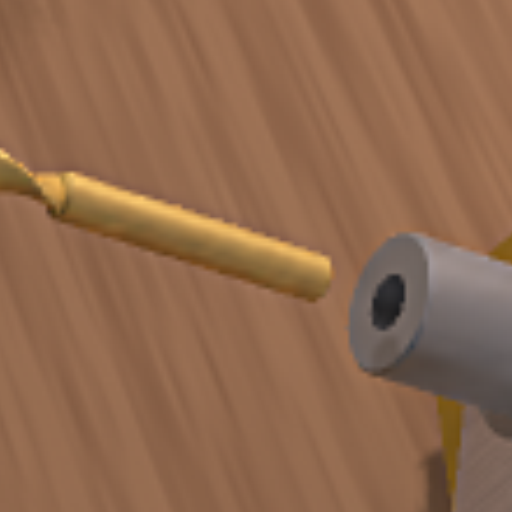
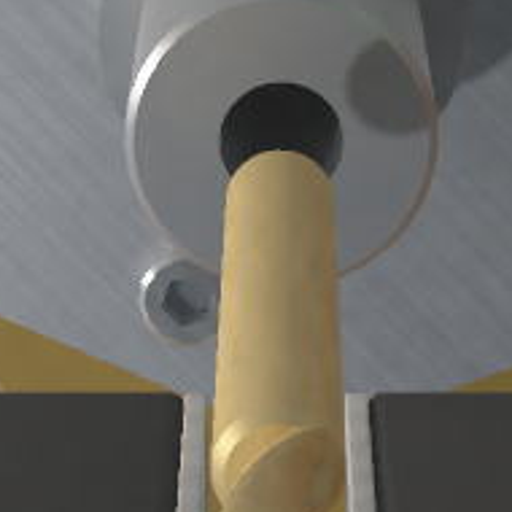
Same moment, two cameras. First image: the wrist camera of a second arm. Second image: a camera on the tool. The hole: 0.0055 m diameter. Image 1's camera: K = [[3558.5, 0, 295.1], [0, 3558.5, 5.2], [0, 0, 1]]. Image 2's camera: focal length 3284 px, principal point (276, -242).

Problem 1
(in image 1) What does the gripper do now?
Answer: It's lined up and straight, so push it straight in.

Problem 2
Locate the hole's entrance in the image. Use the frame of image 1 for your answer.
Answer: (388, 302)

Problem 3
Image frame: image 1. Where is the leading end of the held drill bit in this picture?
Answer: (321, 280)

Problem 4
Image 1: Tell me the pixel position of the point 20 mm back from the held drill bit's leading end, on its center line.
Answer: (136, 220)

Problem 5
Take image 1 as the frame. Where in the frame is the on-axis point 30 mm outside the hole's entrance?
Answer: (112, 214)

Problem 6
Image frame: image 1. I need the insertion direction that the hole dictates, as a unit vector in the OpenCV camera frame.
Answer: [0.83, 0.30, 0.48]

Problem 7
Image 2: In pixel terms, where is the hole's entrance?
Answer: (281, 141)

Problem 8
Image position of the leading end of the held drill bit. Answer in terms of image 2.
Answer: (280, 198)

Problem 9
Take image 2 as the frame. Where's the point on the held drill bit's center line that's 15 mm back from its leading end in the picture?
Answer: (279, 329)

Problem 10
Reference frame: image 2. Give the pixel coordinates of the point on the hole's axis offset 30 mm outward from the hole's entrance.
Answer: (282, 406)

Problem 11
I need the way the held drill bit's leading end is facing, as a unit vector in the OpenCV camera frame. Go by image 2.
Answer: [0.00, -0.19, 0.98]

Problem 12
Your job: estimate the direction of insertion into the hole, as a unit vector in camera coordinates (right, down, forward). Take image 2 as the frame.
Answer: [0.00, -0.19, 0.98]

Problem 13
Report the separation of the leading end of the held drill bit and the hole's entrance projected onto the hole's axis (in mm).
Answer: 7.5

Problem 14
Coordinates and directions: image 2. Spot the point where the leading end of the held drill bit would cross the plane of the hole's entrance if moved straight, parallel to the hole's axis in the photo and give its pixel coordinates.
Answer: (280, 142)

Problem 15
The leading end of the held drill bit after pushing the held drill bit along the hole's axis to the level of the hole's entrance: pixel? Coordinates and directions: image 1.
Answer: (387, 301)
